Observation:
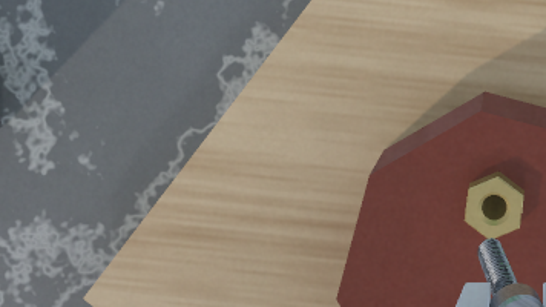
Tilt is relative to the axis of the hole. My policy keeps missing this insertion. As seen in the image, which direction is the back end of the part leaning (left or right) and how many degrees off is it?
Right, 16 degrees
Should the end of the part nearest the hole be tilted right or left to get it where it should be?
right
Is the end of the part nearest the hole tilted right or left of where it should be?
left
